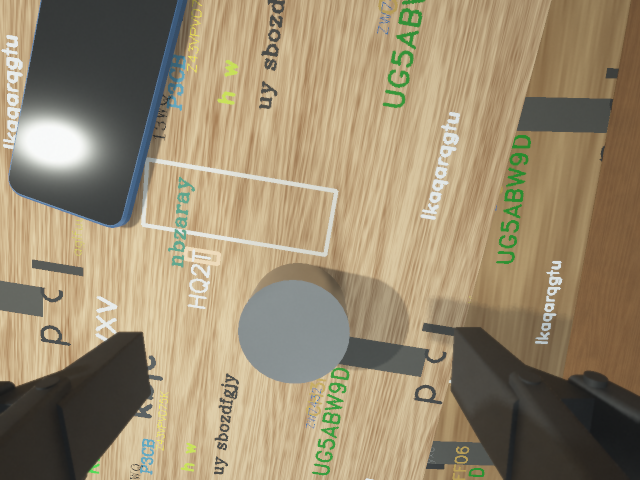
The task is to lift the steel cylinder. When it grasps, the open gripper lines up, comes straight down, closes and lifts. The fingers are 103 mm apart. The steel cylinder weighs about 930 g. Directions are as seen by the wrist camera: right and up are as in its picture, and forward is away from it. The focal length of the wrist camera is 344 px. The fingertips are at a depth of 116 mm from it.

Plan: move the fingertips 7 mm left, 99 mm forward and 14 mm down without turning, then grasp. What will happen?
It's held firmly, and lifts cleanly.
